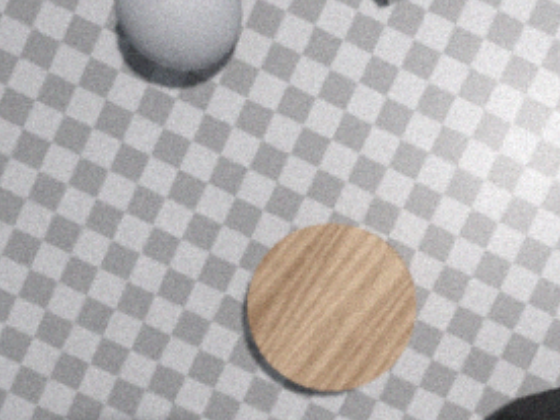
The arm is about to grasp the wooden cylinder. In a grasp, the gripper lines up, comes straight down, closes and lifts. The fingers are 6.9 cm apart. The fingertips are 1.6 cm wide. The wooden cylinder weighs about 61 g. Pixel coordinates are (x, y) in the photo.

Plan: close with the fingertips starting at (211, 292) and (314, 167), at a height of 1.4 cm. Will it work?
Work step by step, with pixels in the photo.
Way in: clear.
Between the pads: nothing. They close 0.2 cm to the side of it.
Answer: No.
